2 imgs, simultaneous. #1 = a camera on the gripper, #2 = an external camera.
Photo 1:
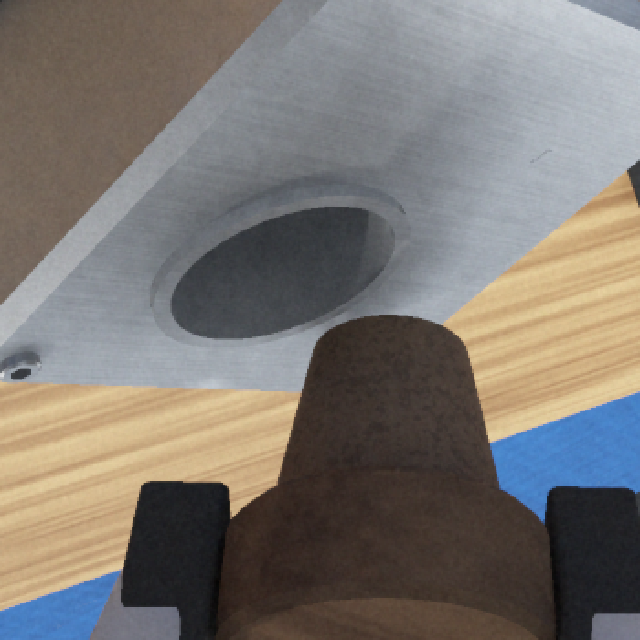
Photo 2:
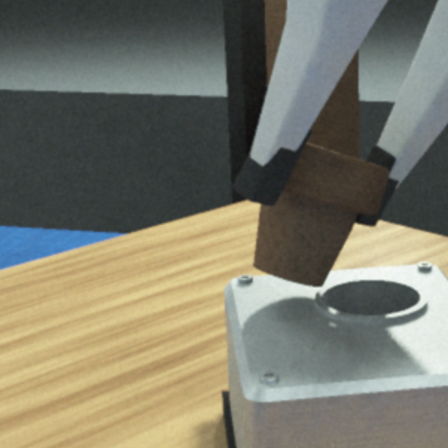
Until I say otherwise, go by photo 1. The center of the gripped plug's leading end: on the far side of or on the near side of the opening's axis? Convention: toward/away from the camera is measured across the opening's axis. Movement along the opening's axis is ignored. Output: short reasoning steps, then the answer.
Photo 1: leading end at (390, 357), opening at (285, 276)
Photo 2: leading end at (288, 275), opening at (371, 296)
Let g be the gap along the axis, d the offset away from photo 1's camera, and s the offset to the right in photo 1
s ≈ 7.5 mm
In photo 1 it looks 12.7 mm out along the axis: 0.89 g + 0.46 d - 0.02 s = 12.7
In photo 2 it looks -20.3 mm across the axis (right is positive): -0.88 d - 0.48 s = -20.3
Solving: g = 4.6 mm, d = 19.0 mm
So: far side

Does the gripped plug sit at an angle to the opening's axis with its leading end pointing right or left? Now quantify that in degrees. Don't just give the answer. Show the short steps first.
Leading end at (390, 357)
20 mm back along its center line: (387, 533)
If it were straight, that would be at (456, 529)
The difference has a component of 66.1 px left
At about 9.79 px/mm, that's 66.1 / 9.79 = 6.8 mm
Its rear end leans asin(6.8 / 20) = 20° that way, so its leading end points right
So: right, 20°

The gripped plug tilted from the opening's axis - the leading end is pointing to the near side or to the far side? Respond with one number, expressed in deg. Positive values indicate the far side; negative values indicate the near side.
10
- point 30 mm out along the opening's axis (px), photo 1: (384, 565)
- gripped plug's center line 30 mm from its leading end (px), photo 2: (324, 158)
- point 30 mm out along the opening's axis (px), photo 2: (370, 177)
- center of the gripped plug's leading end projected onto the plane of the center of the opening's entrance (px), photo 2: (288, 293)
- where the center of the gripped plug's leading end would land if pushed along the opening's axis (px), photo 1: (377, 322)
